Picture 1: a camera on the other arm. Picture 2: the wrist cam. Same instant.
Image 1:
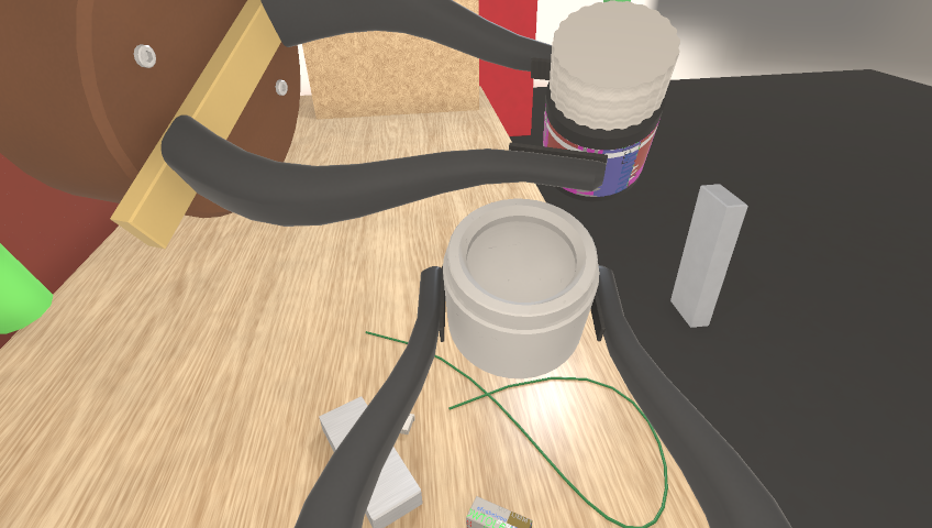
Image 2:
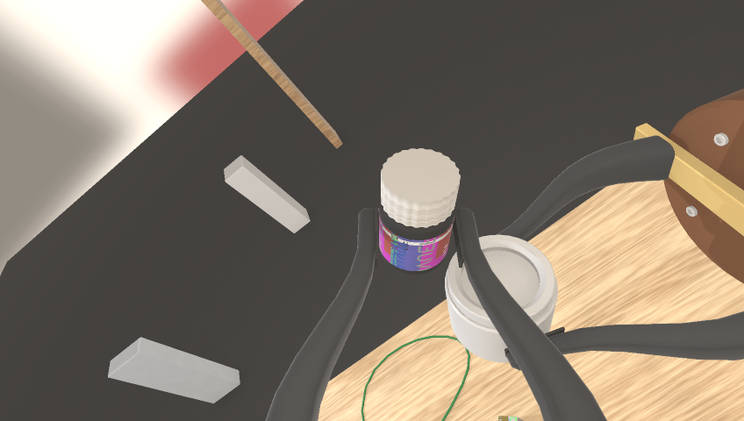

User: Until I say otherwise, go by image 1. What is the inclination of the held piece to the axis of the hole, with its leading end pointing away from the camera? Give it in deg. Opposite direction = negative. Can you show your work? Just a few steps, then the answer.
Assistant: If it were straight, the held piece would be seen about 49° from end-on
It's seen about 38° from end-on
Its back end leans 49 - 38 = 11° towards the camera, so its leading end points away from the camera
Answer: 11

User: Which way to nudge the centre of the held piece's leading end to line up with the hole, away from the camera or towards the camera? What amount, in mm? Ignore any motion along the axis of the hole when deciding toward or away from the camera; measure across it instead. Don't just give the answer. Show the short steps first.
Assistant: Image 1: leading end at [590, 164], hole at [521, 251]
Image 2: leading end at [412, 248], hole at [499, 274]
Let g be the gap along the axis, d the offset away from image 1's camera, and s the offset to the right in image 1
s ≈ 13.8 mm
In image 1 it looks 26.1 mm out along the axis: 0.62 g + 0.78 d - 0.07 s = 26.1
In image 2 it looks -33.3 mm across the axis (right is positive): -0.97 d - 0.23 s = -33.3
Solving: g = 4.6 mm, d = 31.1 mm
Answer: Towards, 31.1 mm

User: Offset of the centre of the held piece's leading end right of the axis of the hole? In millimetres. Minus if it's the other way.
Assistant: 13.8
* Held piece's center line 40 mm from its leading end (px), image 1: [614, 46]
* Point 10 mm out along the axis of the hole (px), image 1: [524, 225]
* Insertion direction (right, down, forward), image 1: [0.02, 0.60, 0.80]
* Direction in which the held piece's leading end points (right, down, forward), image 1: [0.10, 0.44, 0.89]
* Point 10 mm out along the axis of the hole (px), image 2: [499, 258]
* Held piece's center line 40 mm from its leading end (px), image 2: [420, 175]
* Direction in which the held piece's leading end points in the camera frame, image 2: [0.02, 0.66, 0.75]
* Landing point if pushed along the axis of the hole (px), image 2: [414, 255]
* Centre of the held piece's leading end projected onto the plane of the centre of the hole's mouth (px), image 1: [587, 177]

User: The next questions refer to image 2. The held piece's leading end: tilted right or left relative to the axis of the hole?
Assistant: Left

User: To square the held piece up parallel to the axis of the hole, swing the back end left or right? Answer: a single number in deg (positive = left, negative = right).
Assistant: 12

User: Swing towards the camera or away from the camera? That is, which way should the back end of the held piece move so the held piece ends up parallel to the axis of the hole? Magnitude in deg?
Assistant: Away, 1 degree
